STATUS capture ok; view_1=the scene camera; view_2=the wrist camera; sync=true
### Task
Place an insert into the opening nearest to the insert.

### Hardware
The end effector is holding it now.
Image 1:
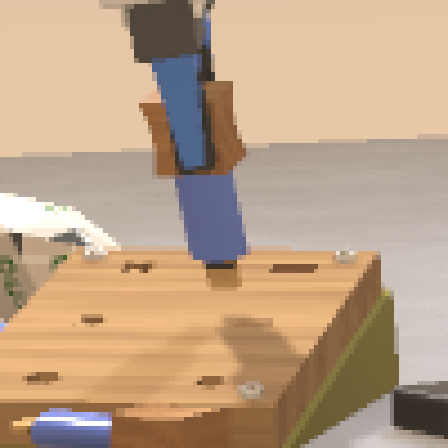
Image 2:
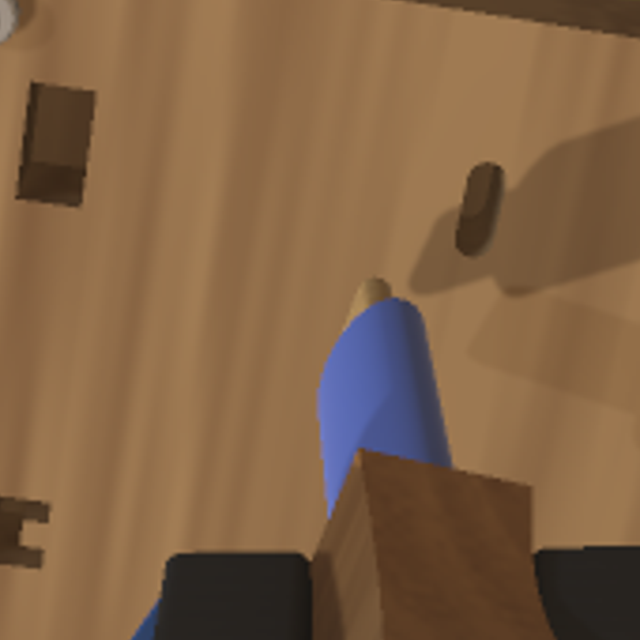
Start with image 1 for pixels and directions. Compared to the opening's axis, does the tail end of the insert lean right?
no

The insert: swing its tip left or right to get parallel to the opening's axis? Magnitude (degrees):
left, 6 degrees

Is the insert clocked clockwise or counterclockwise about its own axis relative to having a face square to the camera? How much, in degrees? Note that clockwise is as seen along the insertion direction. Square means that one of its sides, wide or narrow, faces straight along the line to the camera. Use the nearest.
Hard to tell from this view: probably between 76 degrees clockwise and 19 degrees clockwise. A closer look or another angle would help.

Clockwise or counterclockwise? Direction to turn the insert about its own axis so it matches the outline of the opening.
counterclockwise

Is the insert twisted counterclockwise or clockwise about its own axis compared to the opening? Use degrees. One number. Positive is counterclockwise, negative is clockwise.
-9

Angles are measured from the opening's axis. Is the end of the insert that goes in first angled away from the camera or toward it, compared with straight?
away

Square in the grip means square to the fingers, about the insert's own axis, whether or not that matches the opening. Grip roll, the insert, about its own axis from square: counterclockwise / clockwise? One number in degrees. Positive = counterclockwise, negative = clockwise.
-21

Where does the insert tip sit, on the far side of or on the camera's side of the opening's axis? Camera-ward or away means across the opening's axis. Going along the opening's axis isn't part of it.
far side

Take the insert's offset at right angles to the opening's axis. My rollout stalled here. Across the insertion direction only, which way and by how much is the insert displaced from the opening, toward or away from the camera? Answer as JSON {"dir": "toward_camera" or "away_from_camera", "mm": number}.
{"dir": "away_from_camera", "mm": 9.1}

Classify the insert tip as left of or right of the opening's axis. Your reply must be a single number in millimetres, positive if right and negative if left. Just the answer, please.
-4.8
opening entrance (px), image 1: (254, 322)
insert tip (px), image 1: (225, 285)
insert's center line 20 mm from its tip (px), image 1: (206, 189)
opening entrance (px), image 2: (480, 210)
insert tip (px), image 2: (363, 316)
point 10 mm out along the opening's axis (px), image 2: (493, 277)
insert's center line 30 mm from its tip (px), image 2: (409, 634)
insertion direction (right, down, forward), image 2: [-0.02, -0.33, 0.94]
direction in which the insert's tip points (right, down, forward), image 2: [-0.08, -0.42, 0.90]
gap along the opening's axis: 4.7 mm
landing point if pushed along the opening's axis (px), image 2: (362, 284)
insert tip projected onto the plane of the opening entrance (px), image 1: (227, 308)

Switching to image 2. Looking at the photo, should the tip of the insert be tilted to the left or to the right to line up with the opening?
To the right.

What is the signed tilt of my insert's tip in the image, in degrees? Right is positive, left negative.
-3°
